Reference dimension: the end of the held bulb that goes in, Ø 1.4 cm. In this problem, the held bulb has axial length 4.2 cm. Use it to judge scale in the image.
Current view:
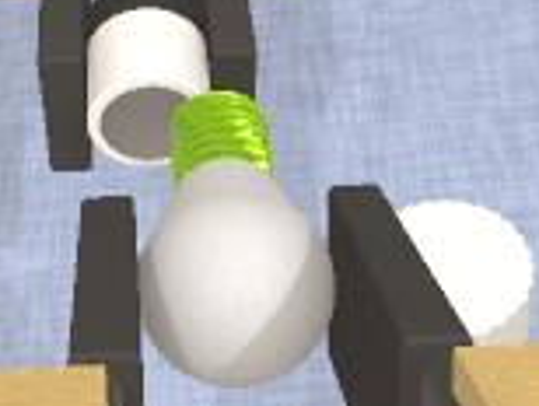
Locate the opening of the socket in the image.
(150, 124)
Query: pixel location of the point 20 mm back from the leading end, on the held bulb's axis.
(228, 229)
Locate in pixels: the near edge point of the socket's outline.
(146, 86)
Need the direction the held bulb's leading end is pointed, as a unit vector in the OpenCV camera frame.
[-0.04, -0.73, 0.69]
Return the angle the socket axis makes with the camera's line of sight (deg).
44.0
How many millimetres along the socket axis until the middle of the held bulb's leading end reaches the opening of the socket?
2 mm
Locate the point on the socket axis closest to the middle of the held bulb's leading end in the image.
(150, 131)
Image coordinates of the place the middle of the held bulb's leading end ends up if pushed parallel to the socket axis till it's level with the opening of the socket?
(216, 116)
